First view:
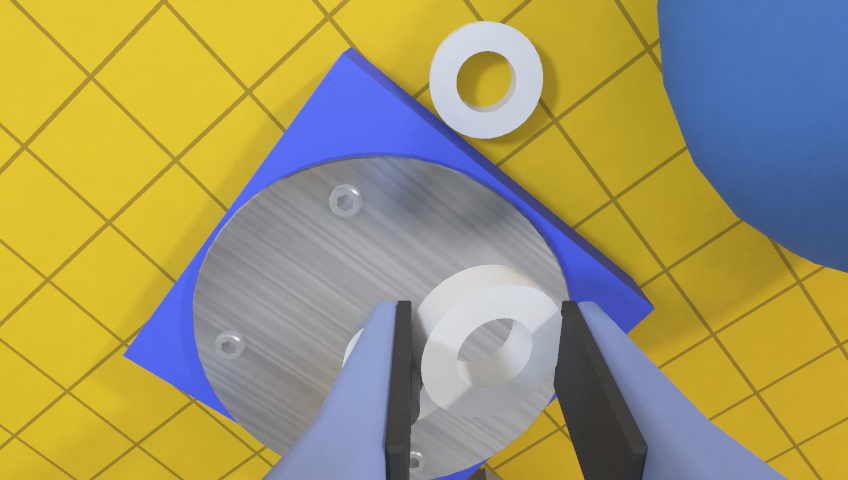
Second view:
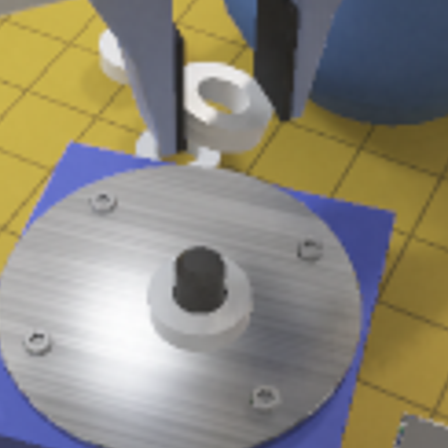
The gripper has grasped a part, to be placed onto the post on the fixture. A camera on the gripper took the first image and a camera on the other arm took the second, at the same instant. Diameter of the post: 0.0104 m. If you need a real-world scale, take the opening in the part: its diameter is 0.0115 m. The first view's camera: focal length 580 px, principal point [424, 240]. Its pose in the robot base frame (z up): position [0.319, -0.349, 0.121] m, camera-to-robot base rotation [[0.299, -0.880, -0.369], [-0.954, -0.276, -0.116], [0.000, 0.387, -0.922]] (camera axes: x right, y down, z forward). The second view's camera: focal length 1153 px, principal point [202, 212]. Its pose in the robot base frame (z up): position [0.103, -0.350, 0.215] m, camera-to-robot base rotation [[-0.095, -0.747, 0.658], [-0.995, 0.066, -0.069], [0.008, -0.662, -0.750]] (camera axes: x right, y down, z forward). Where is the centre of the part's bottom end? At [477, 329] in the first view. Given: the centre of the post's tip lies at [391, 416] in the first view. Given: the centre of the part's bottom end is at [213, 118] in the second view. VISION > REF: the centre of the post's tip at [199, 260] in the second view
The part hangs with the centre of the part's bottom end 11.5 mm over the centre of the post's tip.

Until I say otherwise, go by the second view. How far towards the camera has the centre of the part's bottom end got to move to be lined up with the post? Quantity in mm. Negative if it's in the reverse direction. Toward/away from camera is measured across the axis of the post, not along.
29
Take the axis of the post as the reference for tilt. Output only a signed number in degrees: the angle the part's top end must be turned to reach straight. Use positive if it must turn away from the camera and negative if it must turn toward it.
-6
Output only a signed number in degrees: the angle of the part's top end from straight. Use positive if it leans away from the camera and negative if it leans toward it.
6
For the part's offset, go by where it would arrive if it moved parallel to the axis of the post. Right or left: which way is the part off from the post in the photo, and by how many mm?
Right, 2 mm
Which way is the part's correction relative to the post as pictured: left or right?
Left
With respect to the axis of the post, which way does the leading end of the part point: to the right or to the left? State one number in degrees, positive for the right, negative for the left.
-17
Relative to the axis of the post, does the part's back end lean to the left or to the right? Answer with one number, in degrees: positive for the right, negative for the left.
17
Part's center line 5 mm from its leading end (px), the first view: [491, 348]
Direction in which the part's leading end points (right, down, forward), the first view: [-0.30, -0.40, 0.87]
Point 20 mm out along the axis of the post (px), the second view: [200, 193]
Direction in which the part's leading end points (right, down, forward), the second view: [-0.30, 0.70, 0.65]
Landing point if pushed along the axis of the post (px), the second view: [213, 156]
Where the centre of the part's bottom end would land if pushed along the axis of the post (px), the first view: [471, 292]
